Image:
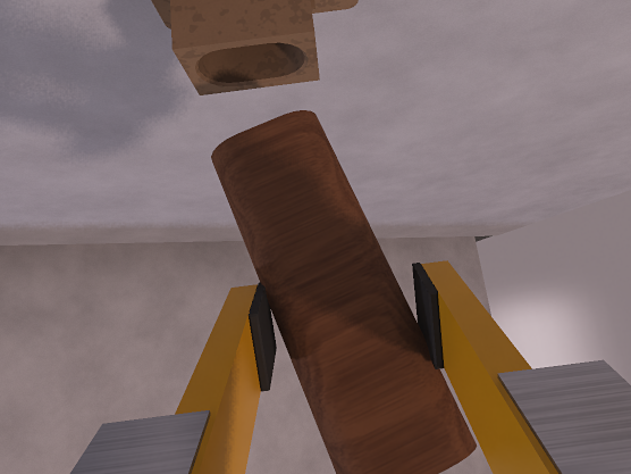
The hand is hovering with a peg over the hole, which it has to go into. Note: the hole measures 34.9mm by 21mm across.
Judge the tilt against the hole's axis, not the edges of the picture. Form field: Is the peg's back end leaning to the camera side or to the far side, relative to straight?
The back end leans 4° to the camera side.
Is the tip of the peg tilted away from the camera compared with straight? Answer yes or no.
yes
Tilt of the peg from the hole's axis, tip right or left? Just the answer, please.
Left
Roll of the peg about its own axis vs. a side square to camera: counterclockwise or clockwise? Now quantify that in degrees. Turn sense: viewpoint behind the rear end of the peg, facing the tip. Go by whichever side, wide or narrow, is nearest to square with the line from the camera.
Clockwise, 1°
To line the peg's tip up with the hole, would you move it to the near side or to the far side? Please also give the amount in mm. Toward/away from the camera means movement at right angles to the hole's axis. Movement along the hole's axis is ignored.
Far side, 6 mm
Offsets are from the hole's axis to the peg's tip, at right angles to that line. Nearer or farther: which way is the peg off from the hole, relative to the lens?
Nearer
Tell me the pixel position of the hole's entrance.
(252, 66)
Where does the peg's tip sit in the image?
(265, 139)
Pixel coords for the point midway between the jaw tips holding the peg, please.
(343, 305)
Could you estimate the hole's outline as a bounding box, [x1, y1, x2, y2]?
[198, 44, 304, 85]
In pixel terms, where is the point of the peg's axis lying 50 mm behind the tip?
(333, 292)
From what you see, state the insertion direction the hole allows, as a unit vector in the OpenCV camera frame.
[-0.13, -0.95, 0.29]
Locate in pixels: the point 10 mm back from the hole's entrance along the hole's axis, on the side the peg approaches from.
(254, 93)
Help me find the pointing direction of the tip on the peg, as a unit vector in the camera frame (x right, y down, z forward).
[-0.41, -0.86, 0.30]
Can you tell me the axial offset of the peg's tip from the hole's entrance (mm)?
29 mm
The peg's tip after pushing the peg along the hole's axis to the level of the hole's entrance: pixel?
(257, 55)
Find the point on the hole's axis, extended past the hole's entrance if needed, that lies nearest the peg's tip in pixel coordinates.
(260, 147)
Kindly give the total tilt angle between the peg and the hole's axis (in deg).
17°
